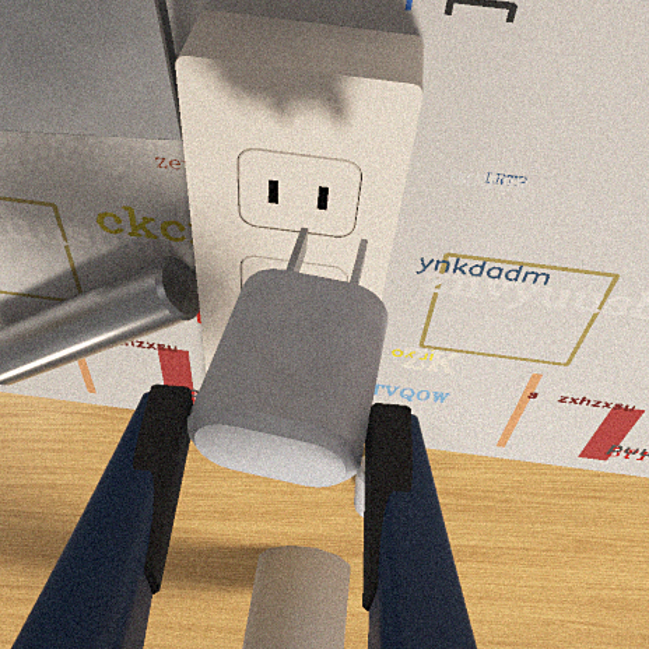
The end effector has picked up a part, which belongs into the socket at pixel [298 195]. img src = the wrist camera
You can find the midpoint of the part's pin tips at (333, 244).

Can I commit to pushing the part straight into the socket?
Not yet. Tilt the part's rear end 5° right, pivoting on its tip. Move the part 10 mm left and 13 mm away from the camera. Then slide it straight in.
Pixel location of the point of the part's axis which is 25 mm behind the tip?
(308, 327)
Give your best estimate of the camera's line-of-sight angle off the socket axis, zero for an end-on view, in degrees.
39
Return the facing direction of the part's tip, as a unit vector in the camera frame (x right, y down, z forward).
[0.20, -0.71, 0.68]
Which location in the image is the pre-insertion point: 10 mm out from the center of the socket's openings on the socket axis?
(292, 220)
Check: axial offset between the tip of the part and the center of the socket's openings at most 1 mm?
No
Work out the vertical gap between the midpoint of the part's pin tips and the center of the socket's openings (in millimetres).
30
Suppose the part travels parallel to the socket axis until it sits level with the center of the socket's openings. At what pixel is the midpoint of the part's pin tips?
(345, 161)
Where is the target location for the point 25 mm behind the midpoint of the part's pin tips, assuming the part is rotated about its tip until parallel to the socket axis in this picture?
(320, 333)
